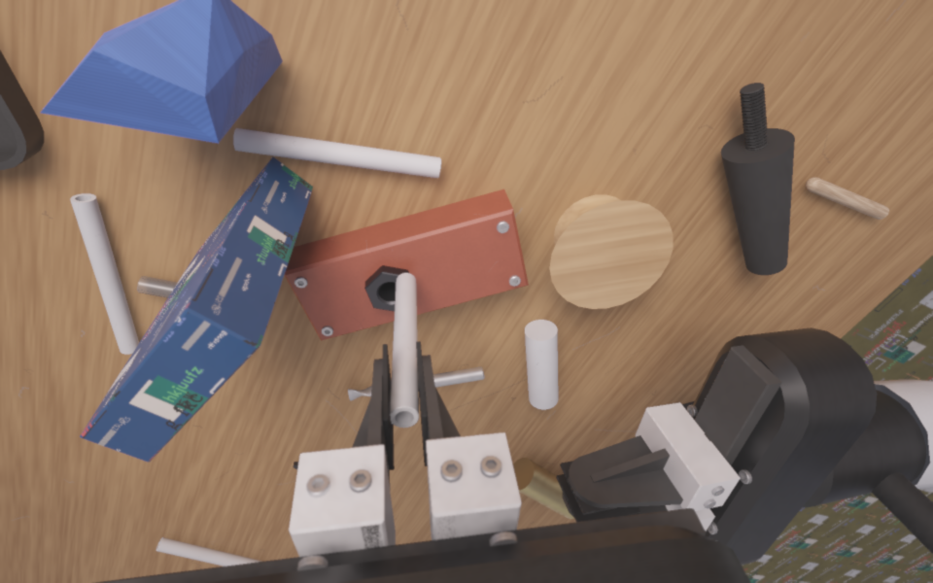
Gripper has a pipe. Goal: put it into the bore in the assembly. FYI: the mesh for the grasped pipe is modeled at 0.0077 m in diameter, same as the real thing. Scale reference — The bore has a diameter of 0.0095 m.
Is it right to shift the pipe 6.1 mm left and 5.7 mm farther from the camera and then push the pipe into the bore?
Not yet. Tilt the pipe's tail end 4 degrees farther from the camera, pivoting on its tip. Then make that move, and guide it straight in.
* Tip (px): (406, 281)
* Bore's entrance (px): (390, 293)
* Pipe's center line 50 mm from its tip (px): (405, 362)
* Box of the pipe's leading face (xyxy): [396, 273, 416, 290]
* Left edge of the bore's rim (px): (378, 293)
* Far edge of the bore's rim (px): (390, 302)
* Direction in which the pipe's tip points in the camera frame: [-0.10, -0.51, 0.86]
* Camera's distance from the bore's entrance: 19.7 cm
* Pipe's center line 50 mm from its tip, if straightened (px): (409, 372)
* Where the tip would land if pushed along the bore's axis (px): (406, 281)
